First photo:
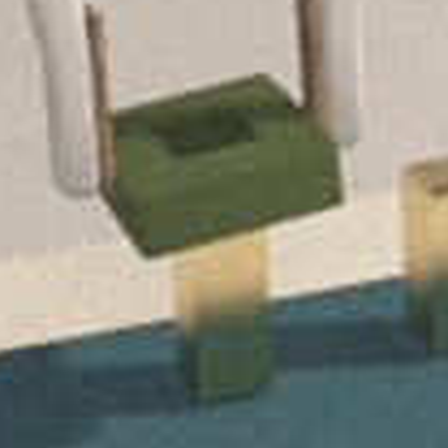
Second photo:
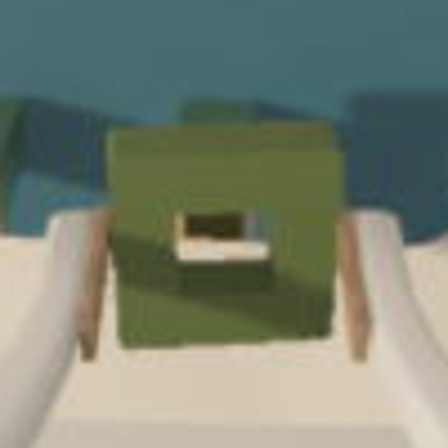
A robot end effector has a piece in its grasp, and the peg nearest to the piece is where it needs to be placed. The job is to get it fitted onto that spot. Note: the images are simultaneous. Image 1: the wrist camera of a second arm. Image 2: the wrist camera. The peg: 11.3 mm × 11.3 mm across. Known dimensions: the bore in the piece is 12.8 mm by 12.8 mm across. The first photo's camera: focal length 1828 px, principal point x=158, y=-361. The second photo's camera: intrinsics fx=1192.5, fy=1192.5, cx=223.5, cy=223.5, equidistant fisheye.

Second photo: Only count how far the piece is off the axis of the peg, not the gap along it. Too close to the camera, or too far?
Too close.

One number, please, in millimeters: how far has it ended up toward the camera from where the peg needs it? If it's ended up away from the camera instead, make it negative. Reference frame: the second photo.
+1.4 mm

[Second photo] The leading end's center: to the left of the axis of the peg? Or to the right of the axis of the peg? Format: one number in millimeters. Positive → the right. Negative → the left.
0.9

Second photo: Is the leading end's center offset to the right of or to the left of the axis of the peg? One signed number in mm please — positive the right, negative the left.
0.9

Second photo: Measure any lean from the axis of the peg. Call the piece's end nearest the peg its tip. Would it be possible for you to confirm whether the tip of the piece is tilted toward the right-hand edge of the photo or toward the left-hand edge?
It is tilted toward the left-hand edge.

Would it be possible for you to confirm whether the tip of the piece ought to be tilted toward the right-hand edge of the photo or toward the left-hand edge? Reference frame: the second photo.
It ought to be tilted toward the right-hand edge.
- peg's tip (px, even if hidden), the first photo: x=217, y=210
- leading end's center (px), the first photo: x=212, y=190
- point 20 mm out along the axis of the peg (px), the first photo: x=210, y=78
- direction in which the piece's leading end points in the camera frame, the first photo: [0.14, 0.98, 0.16]
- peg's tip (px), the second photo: x=214, y=214
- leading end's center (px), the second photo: x=220, y=220
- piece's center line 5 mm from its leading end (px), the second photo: x=223, y=239
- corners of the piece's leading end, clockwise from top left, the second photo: x=106, y=127, x=332, y=118, x=323, y=303, x=117, y=313
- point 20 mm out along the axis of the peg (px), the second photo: x=212, y=294
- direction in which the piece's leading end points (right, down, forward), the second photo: [-0.09, -0.52, 0.85]
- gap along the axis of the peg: 3.8 mm
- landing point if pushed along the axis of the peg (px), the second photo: x=221, y=206
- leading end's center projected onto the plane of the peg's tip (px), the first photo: x=213, y=215

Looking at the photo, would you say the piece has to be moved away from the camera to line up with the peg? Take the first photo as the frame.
Yes

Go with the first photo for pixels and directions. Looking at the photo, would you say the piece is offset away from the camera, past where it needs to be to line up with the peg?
No

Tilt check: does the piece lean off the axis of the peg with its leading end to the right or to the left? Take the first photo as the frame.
right

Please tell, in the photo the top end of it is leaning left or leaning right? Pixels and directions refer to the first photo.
left
